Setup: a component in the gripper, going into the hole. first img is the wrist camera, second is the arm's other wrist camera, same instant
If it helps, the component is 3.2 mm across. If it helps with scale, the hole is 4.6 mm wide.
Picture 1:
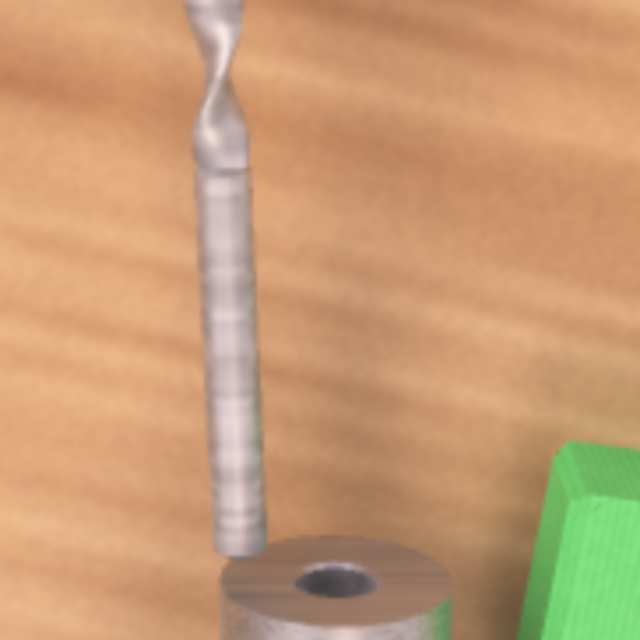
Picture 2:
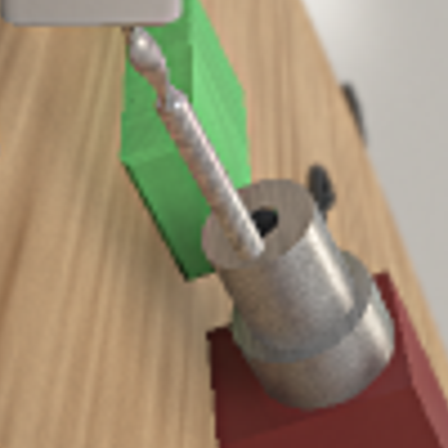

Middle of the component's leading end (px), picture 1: (240, 550)
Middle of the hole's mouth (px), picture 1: (336, 579)
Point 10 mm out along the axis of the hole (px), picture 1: (338, 415)
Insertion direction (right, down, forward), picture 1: [0.00, 0.95, 0.31]
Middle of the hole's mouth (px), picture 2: (257, 222)
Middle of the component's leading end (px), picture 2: (251, 250)
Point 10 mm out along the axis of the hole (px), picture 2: (222, 158)
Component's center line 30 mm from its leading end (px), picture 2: (139, 46)
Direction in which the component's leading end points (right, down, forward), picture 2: [0.41, 0.62, 0.67]
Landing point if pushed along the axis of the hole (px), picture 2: (256, 259)
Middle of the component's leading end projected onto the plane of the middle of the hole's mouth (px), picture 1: (240, 574)

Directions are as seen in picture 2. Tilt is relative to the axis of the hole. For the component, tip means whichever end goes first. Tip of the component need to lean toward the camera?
Yes

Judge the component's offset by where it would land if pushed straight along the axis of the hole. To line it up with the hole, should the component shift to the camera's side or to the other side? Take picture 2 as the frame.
the other side

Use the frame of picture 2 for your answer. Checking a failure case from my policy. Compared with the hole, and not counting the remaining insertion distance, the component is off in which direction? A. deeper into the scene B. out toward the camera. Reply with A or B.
B

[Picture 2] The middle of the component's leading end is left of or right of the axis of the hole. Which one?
Left
